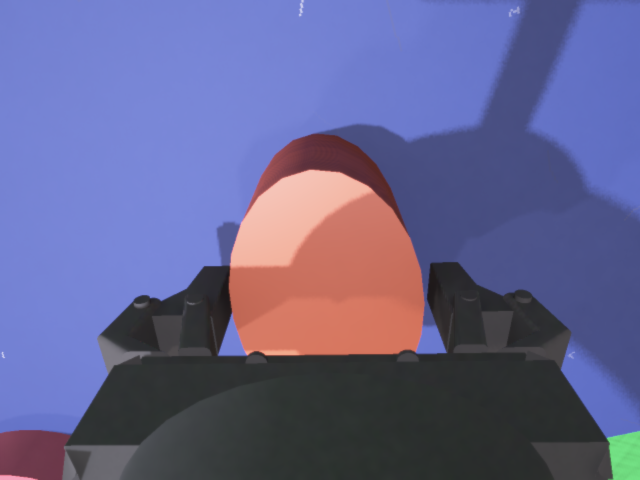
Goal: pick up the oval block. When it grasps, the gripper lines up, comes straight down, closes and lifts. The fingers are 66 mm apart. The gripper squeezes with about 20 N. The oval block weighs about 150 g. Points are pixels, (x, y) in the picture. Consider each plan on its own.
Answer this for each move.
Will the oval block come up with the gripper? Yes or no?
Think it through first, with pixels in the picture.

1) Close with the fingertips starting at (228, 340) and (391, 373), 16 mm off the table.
Way in: clear.
The fingers overlap it by 25 mm from their tips.
They meet a corner or a slope.
That's too steep for friction to hold.
Answer: No

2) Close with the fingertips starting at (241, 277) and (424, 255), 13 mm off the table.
Way in: clear.
The fingers overlap it by 28 mm from their tips.
Width at the pads: 58 mm
Once gripped, the pads press on it about 5° from head-on.
Weight: about 150 g
Center of mass: (327, 276), 1 mm horizontally from the middle of where it's gripped
The pads can hold that.
Answer: Yes

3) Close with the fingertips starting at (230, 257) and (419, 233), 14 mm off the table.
Way in: clear.
The fingers overlap it by 26 mm from their tips.
Width at the pads: 57 mm
Once gripped, the pads press on it about 5° from head-on.
Weight: about 150 g
Center of mass: (327, 276), 9 mm horizontally from the middle of where it's gripped
The pads can hold that.
Answer: Yes

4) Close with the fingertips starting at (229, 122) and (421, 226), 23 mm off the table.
Way in: a finger hits the oval block at (419, 272).
Answer: No

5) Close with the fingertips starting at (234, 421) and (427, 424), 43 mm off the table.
Way in: clear.
Between the pads: nothing. They close 2 mm short of it.
Answer: No
